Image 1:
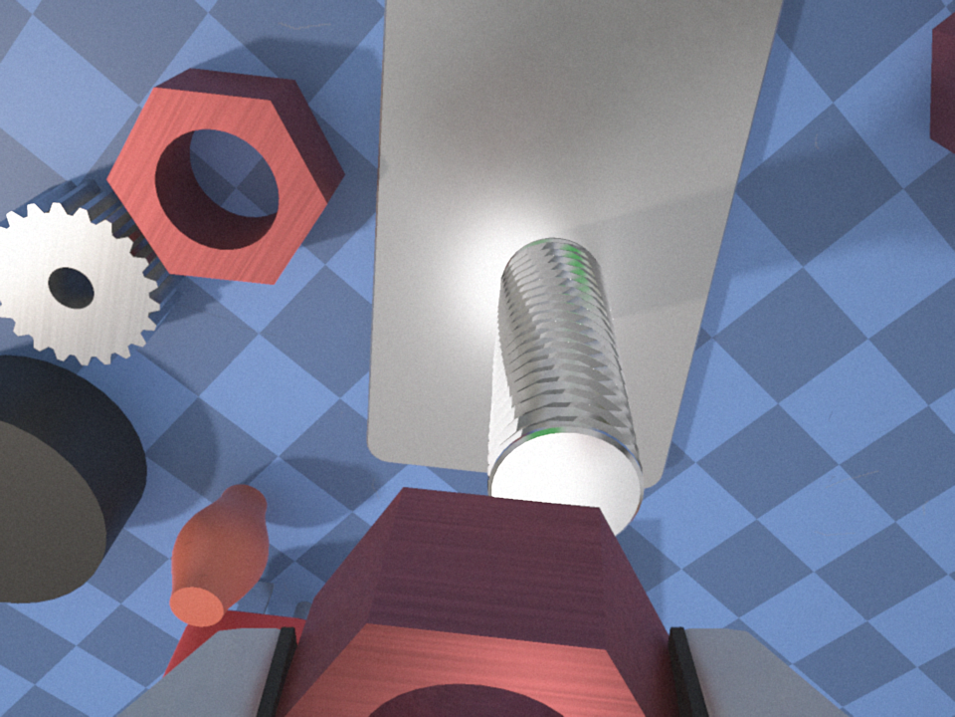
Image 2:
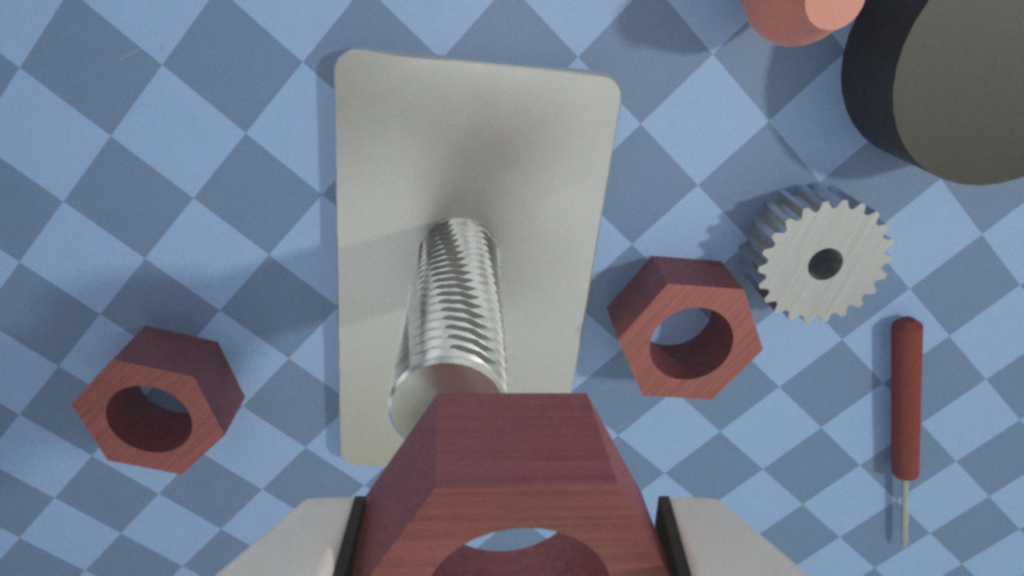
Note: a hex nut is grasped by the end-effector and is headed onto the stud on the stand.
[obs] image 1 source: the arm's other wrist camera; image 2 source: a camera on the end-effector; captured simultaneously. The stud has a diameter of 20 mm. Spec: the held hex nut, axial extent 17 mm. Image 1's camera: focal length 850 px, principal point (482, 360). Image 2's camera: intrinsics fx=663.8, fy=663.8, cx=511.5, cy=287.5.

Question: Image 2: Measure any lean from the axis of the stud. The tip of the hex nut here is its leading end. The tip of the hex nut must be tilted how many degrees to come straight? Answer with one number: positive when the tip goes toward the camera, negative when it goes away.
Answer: +2°

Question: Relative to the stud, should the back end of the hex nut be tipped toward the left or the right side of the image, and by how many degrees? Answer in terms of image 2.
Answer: Toward the left side, 3 degrees

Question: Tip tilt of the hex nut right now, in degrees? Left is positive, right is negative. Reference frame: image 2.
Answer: +3°

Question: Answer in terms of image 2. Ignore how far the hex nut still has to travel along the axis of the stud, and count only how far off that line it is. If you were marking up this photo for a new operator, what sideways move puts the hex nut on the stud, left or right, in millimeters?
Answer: Left, 9 mm

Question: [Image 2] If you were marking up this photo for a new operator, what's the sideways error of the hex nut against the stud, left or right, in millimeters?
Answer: Right, 9 mm

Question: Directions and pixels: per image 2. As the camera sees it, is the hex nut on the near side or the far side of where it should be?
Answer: the near side

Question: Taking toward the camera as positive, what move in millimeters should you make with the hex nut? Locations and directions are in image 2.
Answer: -1 mm
